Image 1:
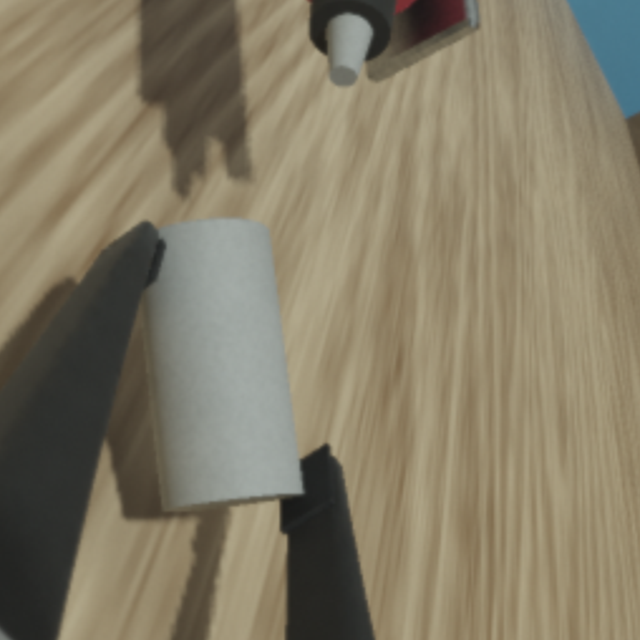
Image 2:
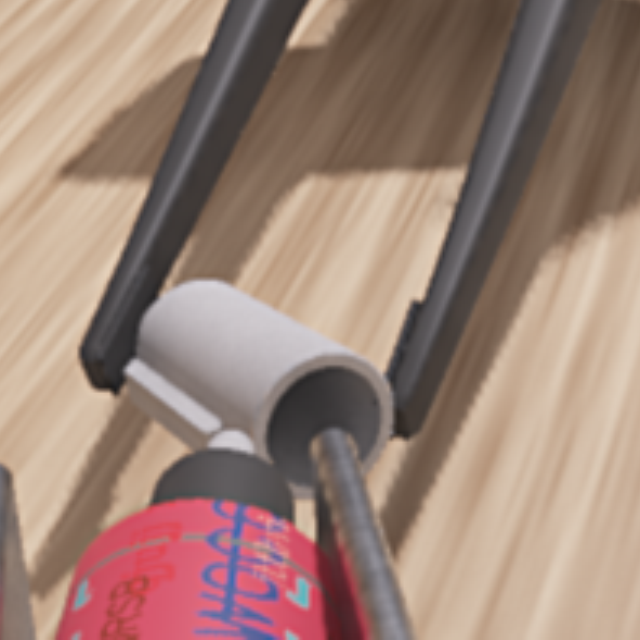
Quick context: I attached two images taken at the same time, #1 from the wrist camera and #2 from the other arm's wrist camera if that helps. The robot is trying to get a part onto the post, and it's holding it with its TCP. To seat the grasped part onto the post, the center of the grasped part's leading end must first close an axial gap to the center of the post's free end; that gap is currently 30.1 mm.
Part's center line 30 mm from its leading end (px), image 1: (227, 458)

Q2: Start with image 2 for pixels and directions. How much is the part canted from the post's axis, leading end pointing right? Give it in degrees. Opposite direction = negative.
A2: 28

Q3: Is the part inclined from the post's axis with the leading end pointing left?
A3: No
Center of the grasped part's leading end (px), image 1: (201, 237)

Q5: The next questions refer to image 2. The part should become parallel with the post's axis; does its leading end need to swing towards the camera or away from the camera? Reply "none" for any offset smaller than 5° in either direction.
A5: Away
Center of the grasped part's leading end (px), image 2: (324, 427)

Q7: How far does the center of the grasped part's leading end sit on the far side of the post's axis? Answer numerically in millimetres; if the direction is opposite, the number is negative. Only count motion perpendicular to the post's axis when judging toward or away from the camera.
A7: 13.9
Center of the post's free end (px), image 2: (230, 449)
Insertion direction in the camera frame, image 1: [0.12, -0.80, 0.58]
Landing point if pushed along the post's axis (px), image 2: (319, 575)
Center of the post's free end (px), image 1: (343, 76)

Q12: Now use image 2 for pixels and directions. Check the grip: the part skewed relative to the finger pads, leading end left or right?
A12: Right
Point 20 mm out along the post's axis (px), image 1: (329, 173)
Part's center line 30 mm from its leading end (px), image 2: (216, 358)
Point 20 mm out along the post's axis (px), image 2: (243, 355)
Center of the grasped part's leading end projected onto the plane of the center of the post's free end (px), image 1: (234, 88)
